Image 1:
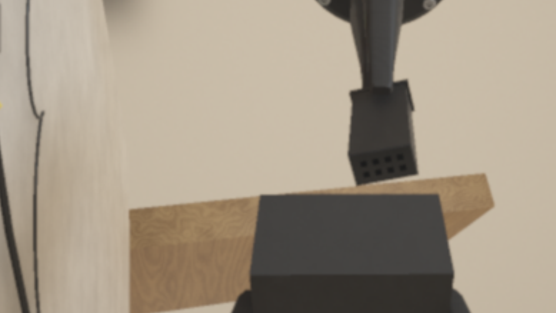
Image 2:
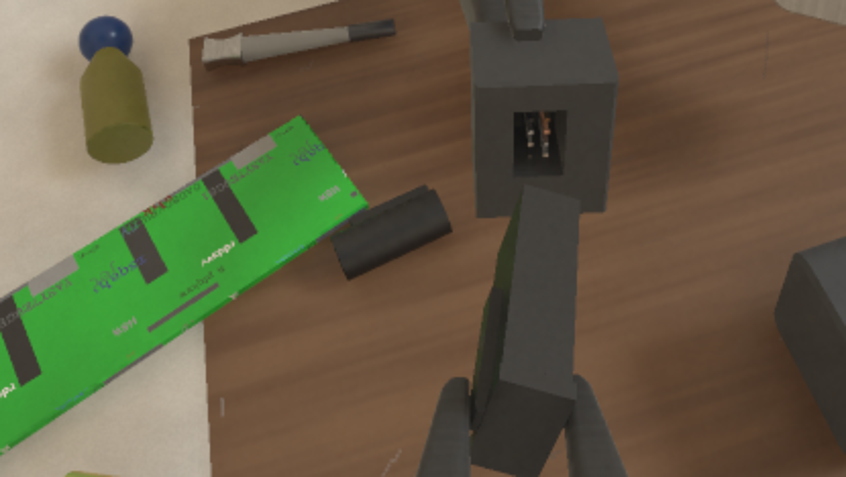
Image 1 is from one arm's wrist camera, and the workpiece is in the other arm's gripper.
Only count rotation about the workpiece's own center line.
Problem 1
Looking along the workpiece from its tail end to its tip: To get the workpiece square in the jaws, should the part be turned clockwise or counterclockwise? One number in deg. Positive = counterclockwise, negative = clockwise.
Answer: 16
